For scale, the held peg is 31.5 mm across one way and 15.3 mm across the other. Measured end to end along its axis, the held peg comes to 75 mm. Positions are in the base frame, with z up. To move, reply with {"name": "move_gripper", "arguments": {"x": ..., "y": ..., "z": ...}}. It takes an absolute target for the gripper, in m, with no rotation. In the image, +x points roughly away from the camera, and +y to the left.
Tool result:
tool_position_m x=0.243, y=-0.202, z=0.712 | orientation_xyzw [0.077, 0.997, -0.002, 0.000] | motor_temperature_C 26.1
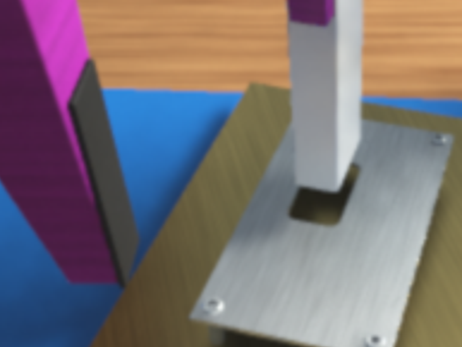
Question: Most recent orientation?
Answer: [0.077, 0.997, -0.002, 0.000]
